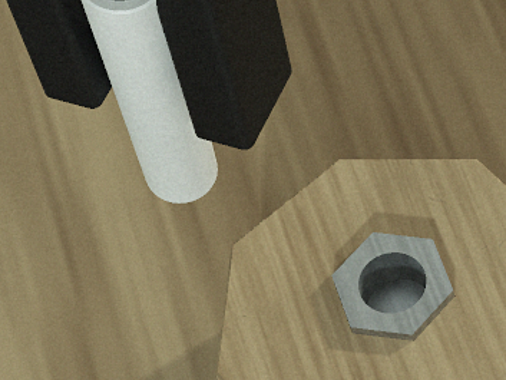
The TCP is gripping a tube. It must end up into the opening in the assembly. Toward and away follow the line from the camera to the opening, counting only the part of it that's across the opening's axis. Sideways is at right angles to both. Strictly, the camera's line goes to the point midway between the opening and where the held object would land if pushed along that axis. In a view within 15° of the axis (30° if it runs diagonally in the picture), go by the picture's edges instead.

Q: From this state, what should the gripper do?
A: Swing the tube's back end 4° to the left and 10° away from the viewer, pivoting on its bottom. Shift the tube 27 mm to the right and 13 mm toward the viewer. Then slide it straight in.
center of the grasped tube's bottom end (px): (181, 170)
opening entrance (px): (392, 282)
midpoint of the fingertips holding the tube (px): (171, 87)
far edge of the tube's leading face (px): (170, 139)
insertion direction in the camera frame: [0.01, 0.47, 0.88]
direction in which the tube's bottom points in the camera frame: [-0.12, 0.35, 0.93]
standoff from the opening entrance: 39 mm
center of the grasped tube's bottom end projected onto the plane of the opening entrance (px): (230, 276)
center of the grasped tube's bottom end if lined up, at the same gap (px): (361, 176)
